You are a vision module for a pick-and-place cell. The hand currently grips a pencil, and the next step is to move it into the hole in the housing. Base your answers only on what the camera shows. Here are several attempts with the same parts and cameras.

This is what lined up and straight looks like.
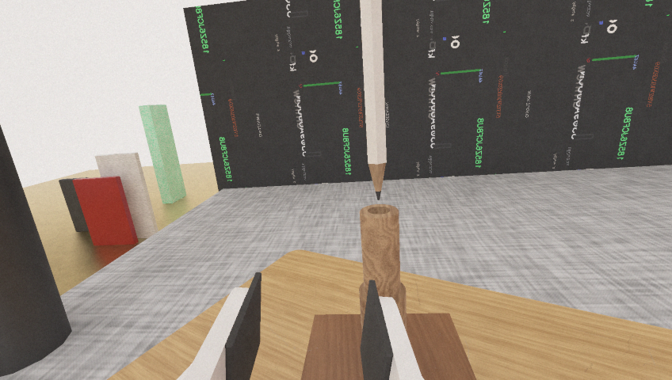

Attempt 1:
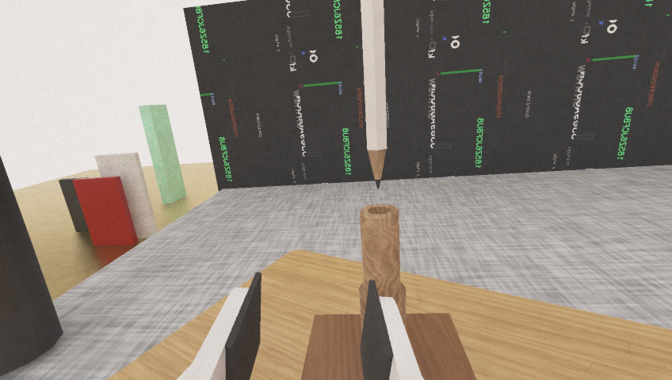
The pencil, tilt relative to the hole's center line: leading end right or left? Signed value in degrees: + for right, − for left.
0

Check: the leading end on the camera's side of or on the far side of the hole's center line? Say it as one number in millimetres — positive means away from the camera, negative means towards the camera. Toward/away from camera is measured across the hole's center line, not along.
-4

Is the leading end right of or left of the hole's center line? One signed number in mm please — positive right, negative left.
0

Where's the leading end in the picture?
[378, 188]

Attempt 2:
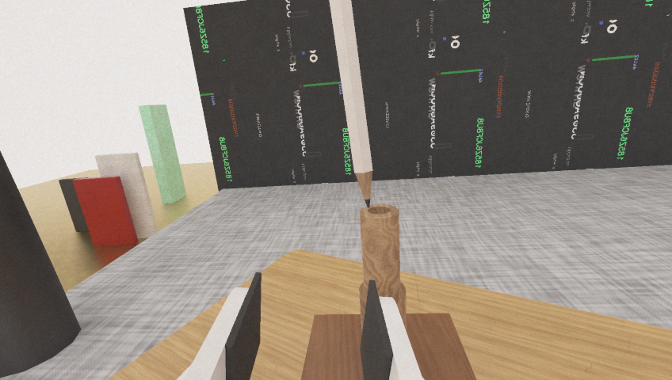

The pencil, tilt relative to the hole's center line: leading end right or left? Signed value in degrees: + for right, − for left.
4

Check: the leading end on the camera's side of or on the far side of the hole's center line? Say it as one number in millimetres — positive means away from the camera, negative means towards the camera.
-1

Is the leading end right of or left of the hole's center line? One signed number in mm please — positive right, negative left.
-4

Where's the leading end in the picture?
[368, 207]

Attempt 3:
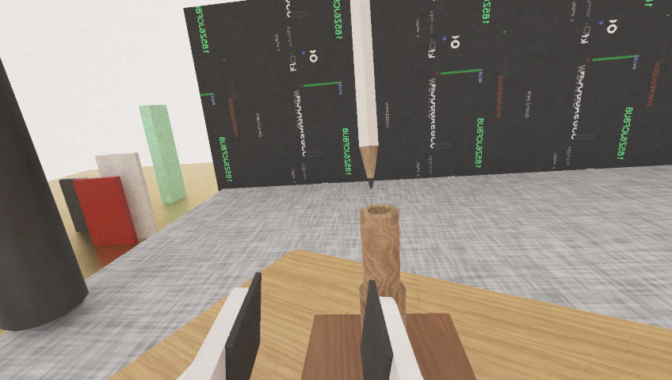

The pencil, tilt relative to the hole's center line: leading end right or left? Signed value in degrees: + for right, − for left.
1

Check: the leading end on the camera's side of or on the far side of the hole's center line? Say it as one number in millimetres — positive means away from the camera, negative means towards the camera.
-6

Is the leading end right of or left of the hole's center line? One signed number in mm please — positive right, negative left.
-2

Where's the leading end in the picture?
[371, 188]

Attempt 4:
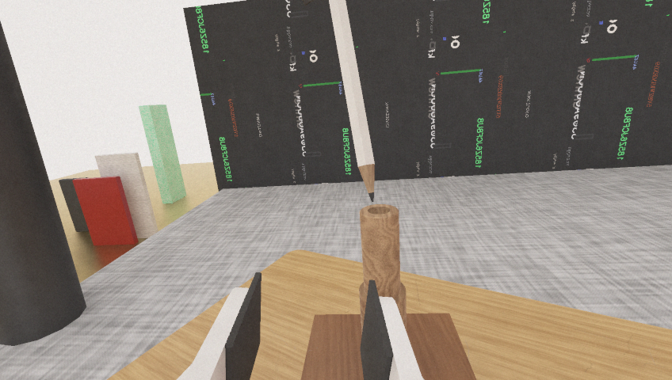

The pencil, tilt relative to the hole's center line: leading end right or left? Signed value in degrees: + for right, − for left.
7

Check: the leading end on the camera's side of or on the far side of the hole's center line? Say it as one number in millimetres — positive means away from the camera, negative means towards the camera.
5

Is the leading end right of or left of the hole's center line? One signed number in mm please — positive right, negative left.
-2

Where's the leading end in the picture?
[372, 201]

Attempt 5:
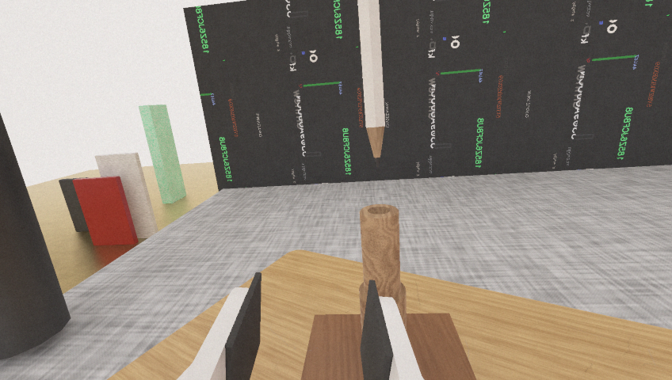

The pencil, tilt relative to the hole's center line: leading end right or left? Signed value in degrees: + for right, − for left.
1

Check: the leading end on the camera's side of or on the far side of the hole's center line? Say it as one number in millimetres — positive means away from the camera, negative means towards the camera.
0

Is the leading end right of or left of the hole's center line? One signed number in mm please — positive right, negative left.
0

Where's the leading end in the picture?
[377, 167]

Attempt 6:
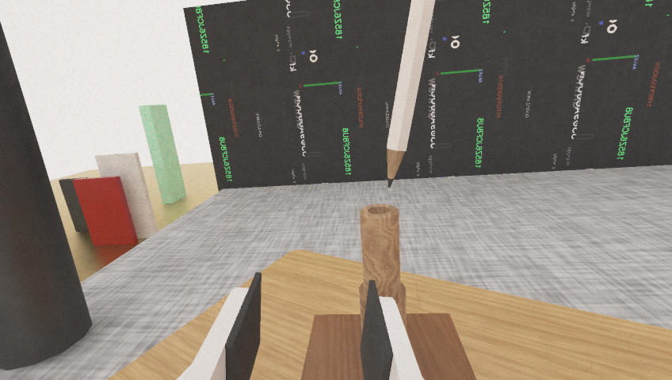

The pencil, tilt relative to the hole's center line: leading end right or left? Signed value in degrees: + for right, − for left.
-11

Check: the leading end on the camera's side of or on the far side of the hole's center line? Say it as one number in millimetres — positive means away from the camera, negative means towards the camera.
-1

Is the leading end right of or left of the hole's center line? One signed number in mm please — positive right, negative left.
4

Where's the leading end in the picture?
[389, 187]

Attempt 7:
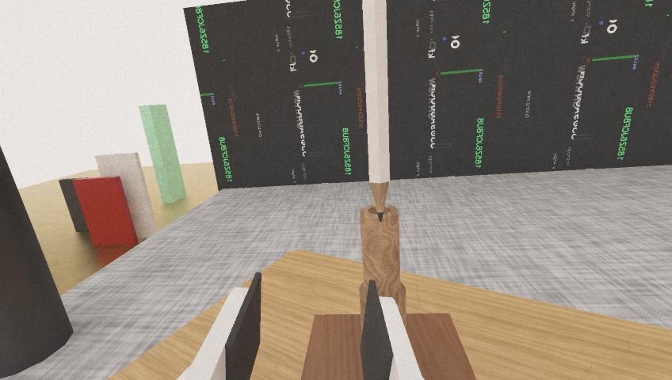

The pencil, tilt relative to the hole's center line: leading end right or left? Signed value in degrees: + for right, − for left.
-1

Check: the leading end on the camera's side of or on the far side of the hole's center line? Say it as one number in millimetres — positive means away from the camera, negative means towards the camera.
-11

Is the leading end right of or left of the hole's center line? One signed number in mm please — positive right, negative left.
0

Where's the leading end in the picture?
[380, 221]
